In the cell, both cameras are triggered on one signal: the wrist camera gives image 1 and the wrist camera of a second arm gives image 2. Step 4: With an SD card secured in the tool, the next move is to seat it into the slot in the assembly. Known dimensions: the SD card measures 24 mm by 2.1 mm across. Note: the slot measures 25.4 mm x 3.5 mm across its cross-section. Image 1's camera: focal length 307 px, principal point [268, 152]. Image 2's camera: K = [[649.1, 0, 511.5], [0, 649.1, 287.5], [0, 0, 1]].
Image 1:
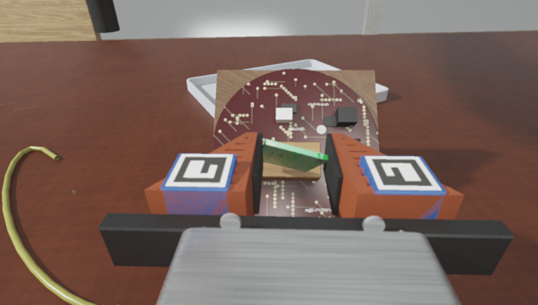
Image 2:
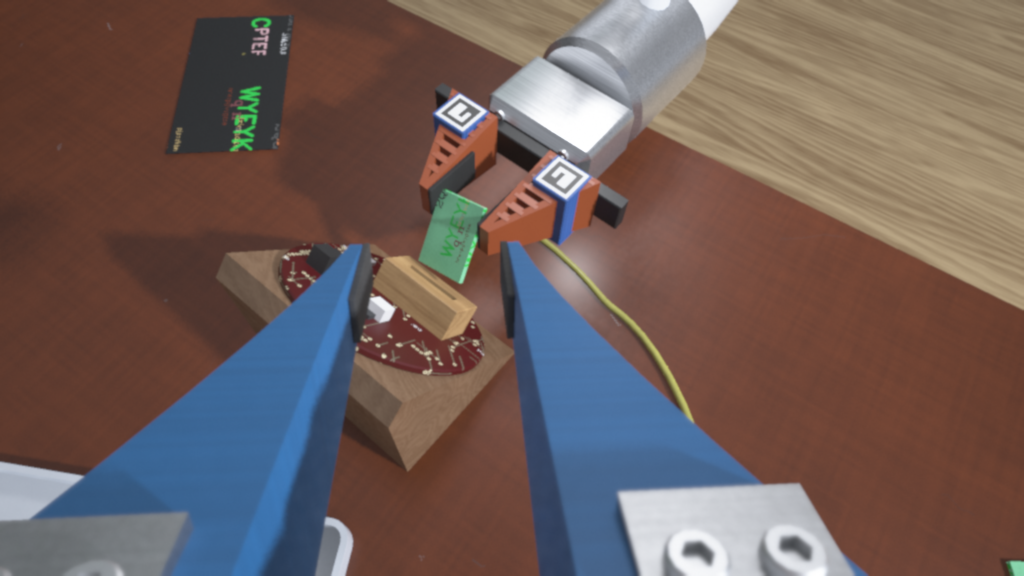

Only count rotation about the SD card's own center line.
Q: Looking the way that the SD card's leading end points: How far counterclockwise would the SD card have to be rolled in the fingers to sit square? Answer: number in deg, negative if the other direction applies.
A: 12
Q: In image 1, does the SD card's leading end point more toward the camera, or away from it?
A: Away
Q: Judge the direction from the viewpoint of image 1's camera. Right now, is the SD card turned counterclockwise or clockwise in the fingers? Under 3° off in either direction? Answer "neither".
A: Clockwise
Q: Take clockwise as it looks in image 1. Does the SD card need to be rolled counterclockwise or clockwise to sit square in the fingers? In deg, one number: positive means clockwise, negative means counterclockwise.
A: -12
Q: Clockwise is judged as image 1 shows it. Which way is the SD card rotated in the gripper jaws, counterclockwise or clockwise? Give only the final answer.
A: Clockwise
